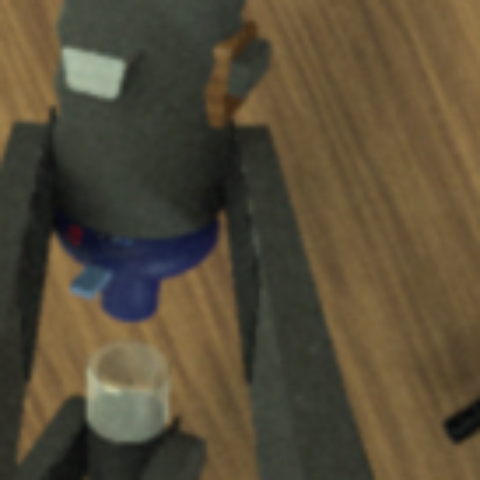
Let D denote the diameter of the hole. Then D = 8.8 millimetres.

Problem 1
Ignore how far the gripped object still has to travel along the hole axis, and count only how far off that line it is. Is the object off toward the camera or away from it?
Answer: toward

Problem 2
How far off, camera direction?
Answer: 1.7 mm too close to the camera.

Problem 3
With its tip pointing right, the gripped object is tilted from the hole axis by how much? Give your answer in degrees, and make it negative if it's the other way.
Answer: -2

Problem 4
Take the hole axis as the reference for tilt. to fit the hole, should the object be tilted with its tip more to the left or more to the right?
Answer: right

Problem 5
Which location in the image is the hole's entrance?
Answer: (128, 365)

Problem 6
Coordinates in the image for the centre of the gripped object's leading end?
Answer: (129, 305)

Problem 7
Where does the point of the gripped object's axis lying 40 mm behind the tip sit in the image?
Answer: (150, 43)

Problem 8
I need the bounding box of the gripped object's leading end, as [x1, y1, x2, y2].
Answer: [101, 288, 157, 322]

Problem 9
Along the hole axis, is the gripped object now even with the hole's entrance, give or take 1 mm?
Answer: No

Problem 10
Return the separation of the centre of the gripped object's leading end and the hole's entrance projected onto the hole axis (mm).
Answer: 12.8 mm

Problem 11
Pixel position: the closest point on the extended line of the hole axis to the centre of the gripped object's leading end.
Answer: (131, 297)

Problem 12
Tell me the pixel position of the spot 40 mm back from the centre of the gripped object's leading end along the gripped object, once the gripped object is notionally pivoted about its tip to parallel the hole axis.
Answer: (137, 42)

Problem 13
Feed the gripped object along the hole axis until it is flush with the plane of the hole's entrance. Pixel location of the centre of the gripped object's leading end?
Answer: (126, 372)

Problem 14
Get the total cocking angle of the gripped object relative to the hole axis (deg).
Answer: 2°
